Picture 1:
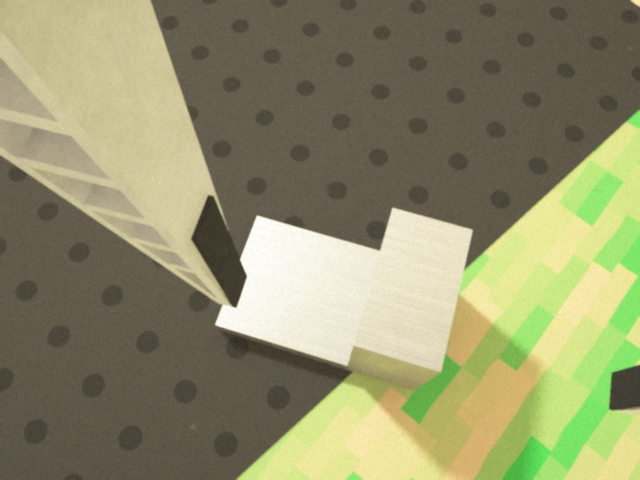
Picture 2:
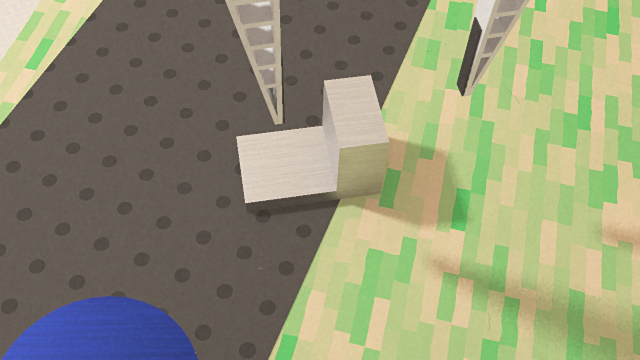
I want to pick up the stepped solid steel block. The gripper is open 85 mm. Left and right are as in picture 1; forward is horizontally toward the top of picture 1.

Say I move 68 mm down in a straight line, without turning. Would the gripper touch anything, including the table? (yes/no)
no
